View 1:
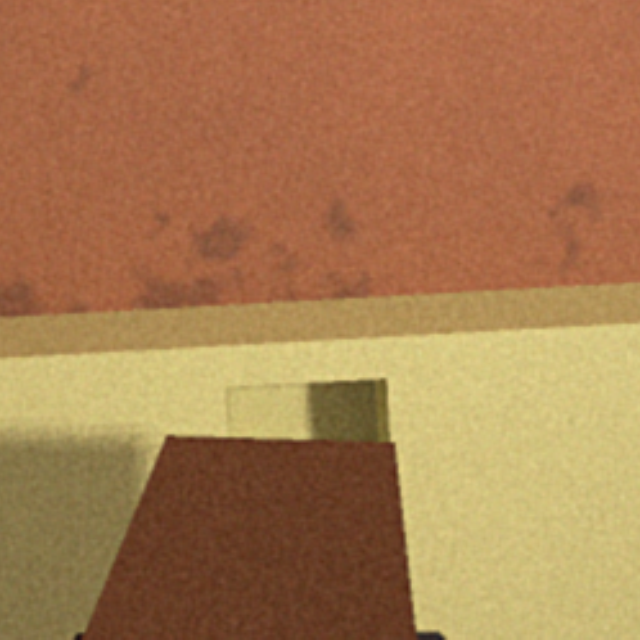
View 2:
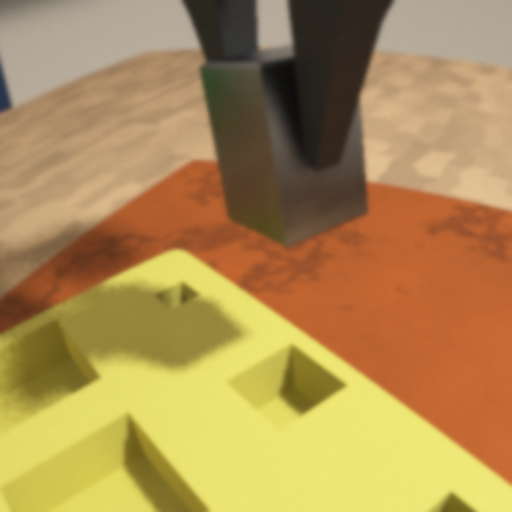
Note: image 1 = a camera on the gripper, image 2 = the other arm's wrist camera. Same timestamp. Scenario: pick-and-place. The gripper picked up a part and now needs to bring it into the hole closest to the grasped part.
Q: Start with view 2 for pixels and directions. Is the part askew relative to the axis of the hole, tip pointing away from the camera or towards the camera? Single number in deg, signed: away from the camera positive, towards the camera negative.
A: -4
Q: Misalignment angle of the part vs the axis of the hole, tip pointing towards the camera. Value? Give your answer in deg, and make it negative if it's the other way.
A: 4
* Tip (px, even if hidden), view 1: (280, 546)
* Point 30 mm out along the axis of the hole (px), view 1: (324, 578)
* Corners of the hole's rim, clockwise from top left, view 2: (224, 381), (291, 343), (348, 385), (279, 430)
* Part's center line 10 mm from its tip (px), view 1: (273, 604)
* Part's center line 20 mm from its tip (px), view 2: (286, 135)
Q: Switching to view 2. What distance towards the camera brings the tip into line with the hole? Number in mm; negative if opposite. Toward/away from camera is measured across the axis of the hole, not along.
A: 10
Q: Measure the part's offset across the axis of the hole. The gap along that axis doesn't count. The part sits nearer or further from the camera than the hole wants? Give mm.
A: Further, 10 mm.
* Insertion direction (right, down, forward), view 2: [0.08, 0.71, 0.70]
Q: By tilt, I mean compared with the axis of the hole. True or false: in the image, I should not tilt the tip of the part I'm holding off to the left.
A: False
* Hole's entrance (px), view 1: (310, 463)
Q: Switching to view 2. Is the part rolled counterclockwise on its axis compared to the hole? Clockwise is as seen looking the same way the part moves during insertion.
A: No
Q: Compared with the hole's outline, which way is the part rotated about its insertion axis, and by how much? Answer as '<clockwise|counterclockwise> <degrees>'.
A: clockwise 3
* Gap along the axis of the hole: 42 mm
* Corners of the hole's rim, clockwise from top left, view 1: (224, 387), (387, 378), (395, 539), (233, 547)
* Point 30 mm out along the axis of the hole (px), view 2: (278, 288)
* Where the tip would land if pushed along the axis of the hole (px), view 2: (304, 356)
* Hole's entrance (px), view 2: (285, 383)
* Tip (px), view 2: (297, 219)
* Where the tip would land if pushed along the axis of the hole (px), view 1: (273, 392)
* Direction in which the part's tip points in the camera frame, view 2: [0.14, 0.74, 0.65]
